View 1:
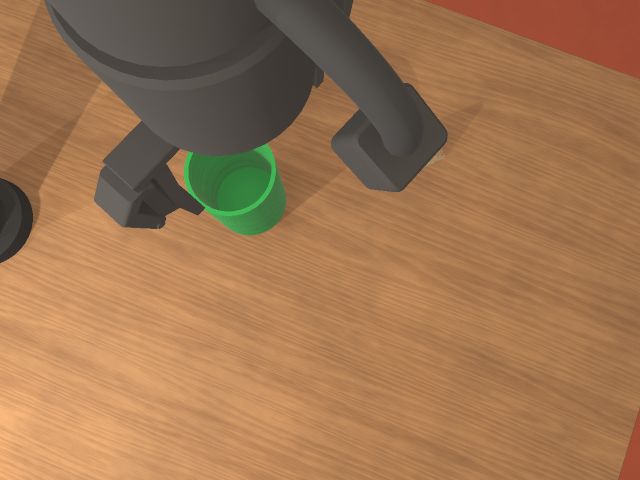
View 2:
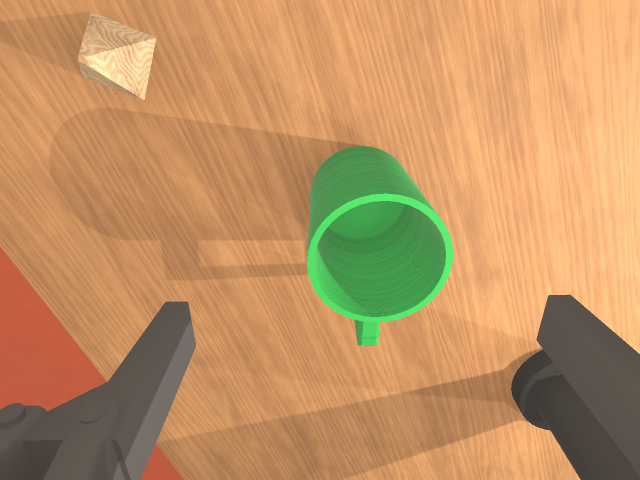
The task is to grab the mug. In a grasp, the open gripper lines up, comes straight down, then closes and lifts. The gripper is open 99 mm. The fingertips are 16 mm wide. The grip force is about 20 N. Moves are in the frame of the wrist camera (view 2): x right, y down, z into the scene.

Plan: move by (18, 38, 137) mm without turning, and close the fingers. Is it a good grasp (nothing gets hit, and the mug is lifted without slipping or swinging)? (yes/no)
yes

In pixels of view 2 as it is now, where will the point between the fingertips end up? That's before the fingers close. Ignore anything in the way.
(370, 337)
